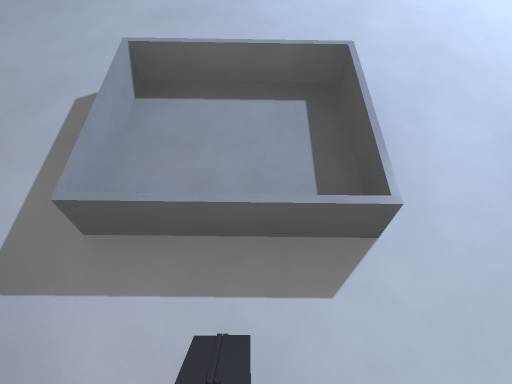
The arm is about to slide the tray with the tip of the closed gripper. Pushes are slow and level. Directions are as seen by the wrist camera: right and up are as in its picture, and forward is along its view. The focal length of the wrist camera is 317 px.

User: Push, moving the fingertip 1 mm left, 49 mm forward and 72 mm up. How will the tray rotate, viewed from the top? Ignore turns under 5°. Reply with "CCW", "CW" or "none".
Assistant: none

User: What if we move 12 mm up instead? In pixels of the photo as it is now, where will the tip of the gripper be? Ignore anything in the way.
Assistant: (222, 318)
